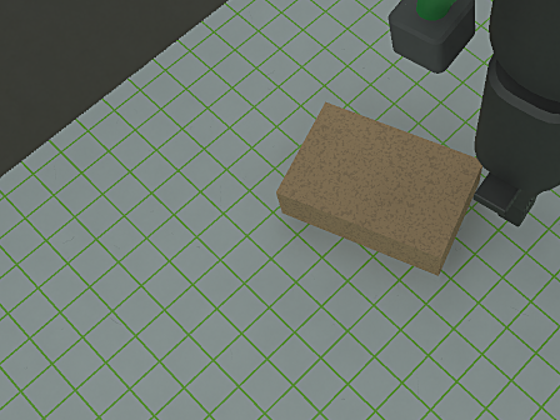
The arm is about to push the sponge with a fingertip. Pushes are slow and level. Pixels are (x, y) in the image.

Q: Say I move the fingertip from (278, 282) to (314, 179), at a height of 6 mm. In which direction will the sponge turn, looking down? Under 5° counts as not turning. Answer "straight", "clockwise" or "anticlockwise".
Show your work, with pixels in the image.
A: In the image, it goes mostly up.
The center of mass is at (381, 187). Projected to the push's height, it's at (381, 193).
The push's line passes left of the center of mass.
Pushing up, left of the center of mass, turns it clockwise.
Answer: clockwise
